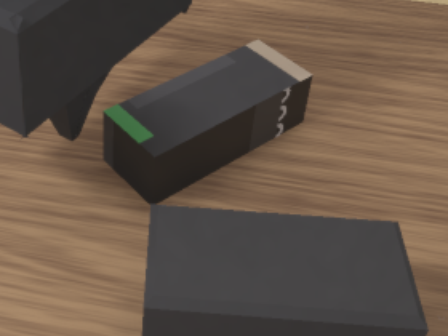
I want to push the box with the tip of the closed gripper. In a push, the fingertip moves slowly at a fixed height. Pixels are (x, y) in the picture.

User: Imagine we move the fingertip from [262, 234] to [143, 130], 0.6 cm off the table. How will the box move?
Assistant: It slides, and turns clockwise by about 45° (seen from above).
